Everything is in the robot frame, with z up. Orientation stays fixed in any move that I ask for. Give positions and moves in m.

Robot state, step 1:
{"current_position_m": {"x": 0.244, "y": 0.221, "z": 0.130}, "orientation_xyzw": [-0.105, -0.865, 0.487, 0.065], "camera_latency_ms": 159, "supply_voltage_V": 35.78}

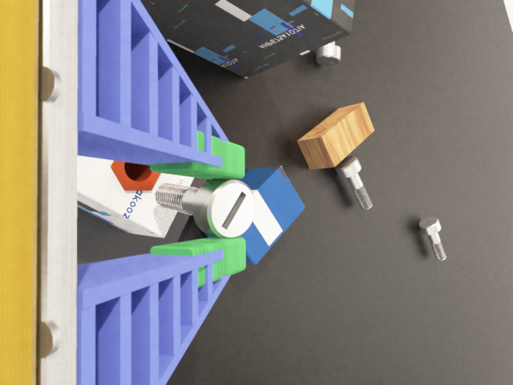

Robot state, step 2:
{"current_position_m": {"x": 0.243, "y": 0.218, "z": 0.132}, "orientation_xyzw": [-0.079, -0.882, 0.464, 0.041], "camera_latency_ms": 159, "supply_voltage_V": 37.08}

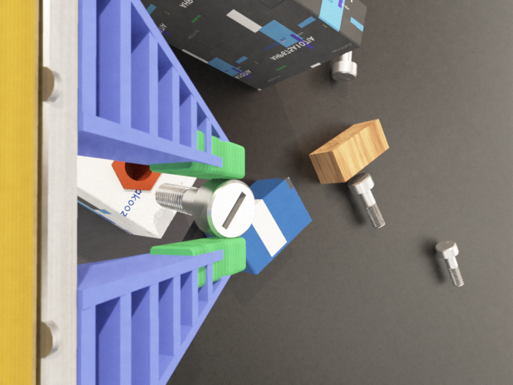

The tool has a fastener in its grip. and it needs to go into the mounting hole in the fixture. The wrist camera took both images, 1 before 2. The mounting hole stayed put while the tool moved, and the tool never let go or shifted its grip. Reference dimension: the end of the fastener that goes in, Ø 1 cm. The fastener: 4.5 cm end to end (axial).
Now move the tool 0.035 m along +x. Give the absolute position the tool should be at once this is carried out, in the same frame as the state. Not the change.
{"x": 0.278, "y": 0.218, "z": 0.132}
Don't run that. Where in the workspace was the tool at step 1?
{"x": 0.244, "y": 0.221, "z": 0.130}
